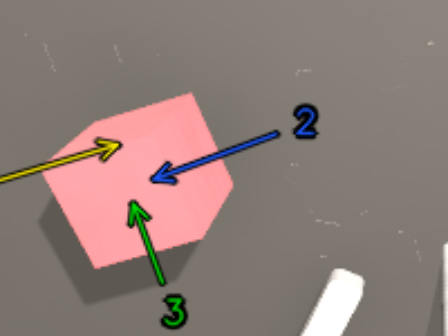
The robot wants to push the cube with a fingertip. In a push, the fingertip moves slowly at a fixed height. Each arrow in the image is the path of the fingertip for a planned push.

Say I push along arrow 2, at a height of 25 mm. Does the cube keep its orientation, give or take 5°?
Yes
